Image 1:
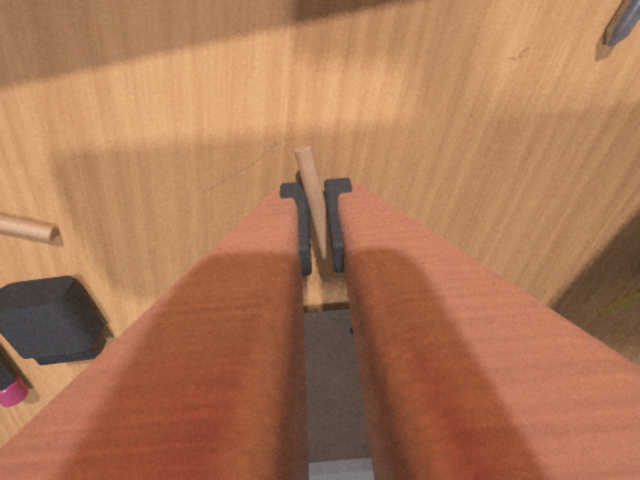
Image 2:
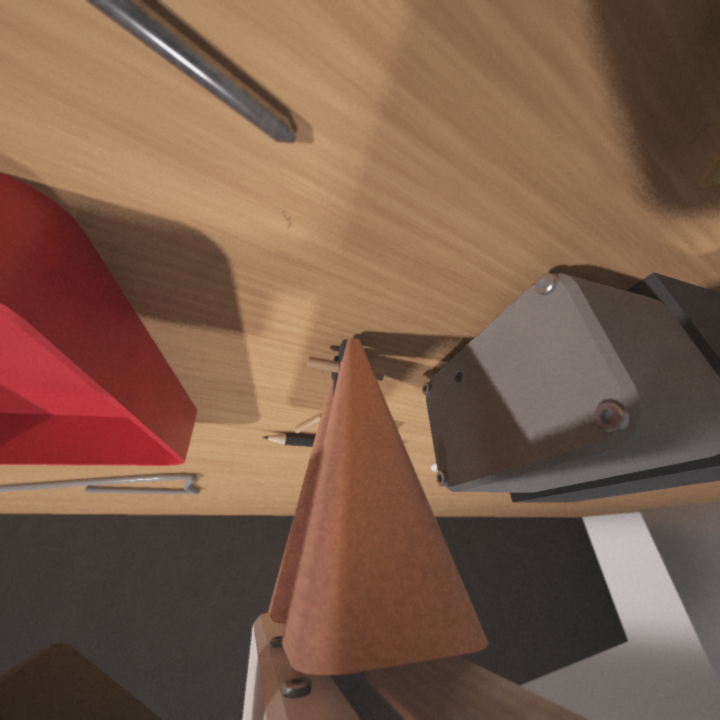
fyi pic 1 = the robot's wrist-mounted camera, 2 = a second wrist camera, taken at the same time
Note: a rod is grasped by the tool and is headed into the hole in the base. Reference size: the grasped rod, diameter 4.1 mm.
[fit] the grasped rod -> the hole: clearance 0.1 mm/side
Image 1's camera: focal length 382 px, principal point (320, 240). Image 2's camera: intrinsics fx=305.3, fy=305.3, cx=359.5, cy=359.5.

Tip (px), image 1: (330, 256)
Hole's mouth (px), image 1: (356, 329)
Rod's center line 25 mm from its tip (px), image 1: (306, 162)
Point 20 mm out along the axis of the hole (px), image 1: (355, 278)
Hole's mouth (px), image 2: (458, 376)
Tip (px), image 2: (383, 375)
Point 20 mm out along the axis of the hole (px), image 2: (410, 370)
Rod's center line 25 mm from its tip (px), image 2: (316, 363)
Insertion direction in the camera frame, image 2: [0.95, 0.13, 0.28]
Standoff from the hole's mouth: 28.3 mm
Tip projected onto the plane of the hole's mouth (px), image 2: (449, 383)
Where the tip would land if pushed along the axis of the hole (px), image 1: (335, 331)
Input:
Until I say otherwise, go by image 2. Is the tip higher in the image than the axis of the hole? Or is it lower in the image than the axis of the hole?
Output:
Lower
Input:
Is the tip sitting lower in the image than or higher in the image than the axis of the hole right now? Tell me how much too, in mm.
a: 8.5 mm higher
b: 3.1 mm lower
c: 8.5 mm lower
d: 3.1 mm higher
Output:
b
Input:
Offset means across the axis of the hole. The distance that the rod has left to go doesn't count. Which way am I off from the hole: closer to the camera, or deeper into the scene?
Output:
Deeper into the scene.
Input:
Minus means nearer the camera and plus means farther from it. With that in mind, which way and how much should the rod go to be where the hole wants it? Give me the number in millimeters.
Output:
-5.6 mm
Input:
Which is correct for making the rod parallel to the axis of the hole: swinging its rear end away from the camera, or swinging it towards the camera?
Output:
Towards
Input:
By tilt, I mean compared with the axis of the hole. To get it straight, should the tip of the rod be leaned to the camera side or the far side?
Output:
Lean it 12° to the far side.
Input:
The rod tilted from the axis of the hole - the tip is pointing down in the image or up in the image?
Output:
Down
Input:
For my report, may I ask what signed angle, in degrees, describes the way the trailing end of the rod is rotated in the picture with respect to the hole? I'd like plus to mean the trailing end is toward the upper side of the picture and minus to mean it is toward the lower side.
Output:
+3°
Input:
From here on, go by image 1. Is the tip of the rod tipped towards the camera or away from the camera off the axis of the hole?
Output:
Towards
